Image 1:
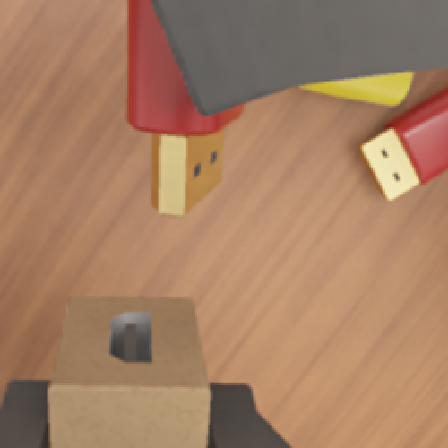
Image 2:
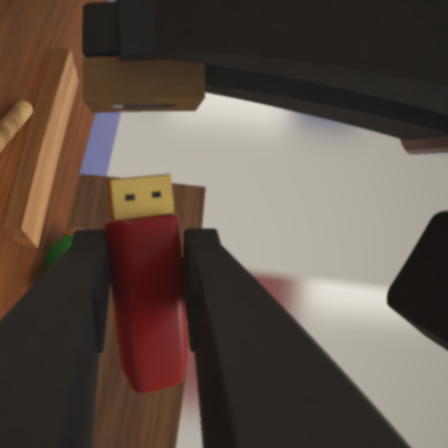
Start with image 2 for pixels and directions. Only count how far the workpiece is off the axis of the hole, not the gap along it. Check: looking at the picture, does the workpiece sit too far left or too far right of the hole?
Too far left
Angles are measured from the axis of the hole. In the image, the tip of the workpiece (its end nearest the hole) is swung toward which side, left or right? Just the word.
left
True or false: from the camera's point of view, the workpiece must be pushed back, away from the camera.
True
